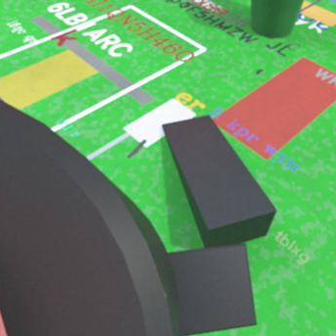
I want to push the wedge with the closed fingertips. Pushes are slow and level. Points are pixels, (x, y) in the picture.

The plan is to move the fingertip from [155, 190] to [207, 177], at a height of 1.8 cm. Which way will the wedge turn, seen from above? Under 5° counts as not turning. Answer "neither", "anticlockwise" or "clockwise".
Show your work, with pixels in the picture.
In the picture, it goes mostly right.
The center of mass is at [215, 182]. Projected to the push's height, it's at [216, 175].
The push's line passes through the center of mass.
Pushing right, through the center of mass, slides it with almost no turn.
Answer: neither
